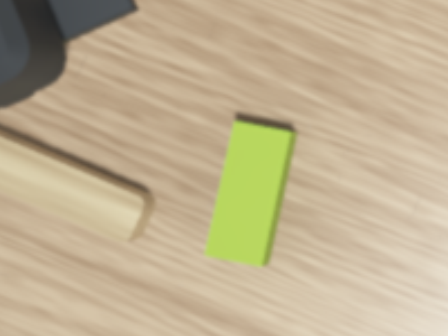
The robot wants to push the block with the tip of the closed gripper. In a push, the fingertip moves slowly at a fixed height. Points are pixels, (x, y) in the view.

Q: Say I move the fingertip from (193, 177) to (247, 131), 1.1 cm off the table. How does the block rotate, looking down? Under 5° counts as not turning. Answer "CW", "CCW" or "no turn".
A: CW
